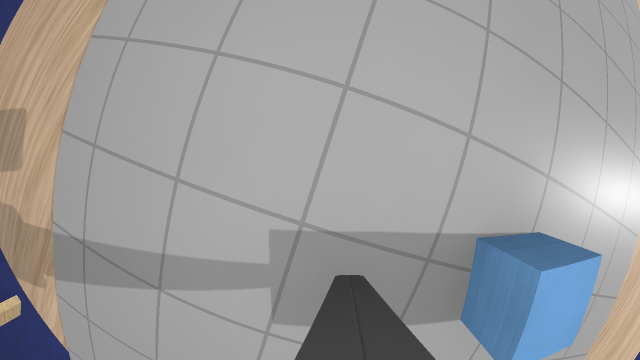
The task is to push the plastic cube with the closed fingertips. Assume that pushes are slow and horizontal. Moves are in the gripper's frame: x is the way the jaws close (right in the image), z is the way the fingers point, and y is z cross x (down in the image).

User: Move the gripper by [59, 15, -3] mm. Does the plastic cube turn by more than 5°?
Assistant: Yes

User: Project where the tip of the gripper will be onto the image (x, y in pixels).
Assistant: [492, 303]

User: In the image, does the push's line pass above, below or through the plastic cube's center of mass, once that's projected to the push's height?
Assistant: Below it
